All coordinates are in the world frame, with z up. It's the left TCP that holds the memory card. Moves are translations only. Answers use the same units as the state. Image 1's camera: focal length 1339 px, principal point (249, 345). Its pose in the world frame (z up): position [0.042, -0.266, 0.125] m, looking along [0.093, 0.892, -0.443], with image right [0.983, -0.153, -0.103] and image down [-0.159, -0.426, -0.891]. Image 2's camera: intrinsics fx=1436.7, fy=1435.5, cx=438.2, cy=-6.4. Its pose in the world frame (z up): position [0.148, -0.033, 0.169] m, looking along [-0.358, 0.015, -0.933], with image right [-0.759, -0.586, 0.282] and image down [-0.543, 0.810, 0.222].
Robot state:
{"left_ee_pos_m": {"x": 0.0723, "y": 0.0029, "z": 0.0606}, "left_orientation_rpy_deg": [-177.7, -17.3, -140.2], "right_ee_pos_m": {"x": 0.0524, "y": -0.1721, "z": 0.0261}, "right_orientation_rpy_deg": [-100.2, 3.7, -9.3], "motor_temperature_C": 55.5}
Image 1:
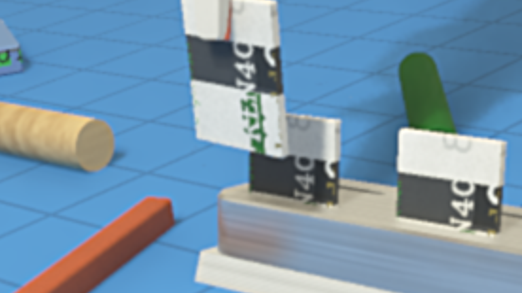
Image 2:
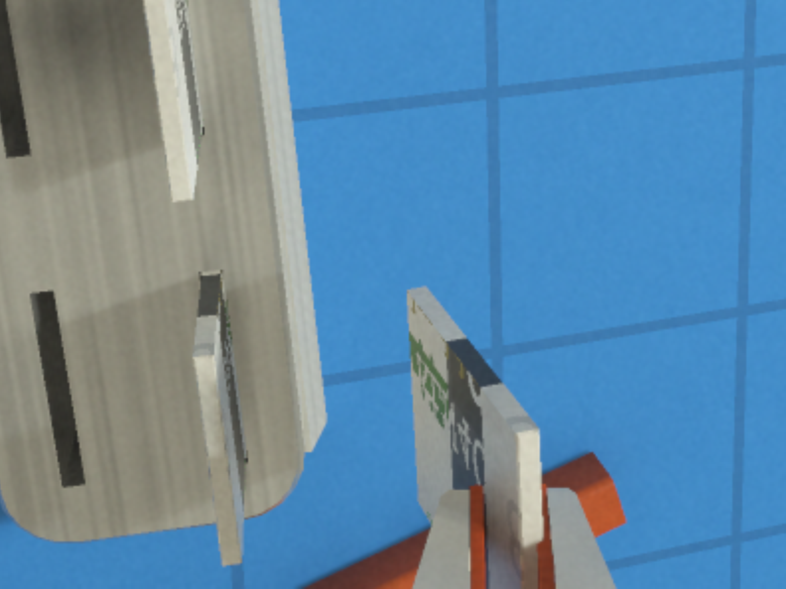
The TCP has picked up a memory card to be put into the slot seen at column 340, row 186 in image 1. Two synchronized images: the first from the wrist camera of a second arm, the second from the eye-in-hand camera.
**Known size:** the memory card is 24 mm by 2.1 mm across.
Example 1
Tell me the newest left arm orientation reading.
[-177.7, -17.3, -140.2]
